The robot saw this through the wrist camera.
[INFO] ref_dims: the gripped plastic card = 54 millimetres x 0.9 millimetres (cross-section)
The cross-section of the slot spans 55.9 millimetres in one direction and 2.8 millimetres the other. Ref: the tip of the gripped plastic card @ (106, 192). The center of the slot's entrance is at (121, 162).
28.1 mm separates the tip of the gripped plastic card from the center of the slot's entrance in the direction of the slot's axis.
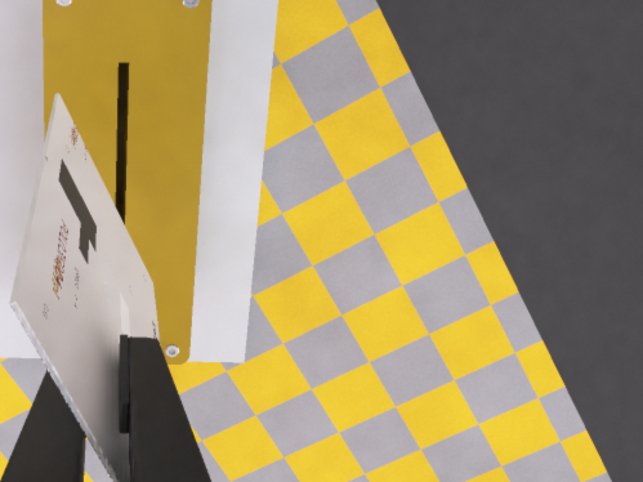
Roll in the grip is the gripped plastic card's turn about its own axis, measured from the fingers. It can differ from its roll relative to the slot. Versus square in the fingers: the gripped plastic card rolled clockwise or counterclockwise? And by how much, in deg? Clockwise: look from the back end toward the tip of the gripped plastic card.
counterclockwise, 25.2 degrees

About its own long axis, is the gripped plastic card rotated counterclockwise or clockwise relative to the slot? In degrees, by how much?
counterclockwise, 25.2 degrees

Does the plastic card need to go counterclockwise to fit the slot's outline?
No

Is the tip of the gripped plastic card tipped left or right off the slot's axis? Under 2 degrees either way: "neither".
neither

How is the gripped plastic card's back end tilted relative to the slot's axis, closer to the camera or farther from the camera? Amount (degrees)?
farther, 0.9 degrees

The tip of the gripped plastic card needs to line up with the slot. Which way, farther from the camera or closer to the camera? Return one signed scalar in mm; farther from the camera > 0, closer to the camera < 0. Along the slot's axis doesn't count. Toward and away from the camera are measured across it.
+3

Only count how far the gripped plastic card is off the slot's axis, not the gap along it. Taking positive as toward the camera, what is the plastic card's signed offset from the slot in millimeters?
+3 mm
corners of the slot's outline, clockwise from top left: (118, 62), (129, 62), (124, 254), (114, 253)
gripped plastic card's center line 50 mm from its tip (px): (106, 311)
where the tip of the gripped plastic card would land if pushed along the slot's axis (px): (107, 151)
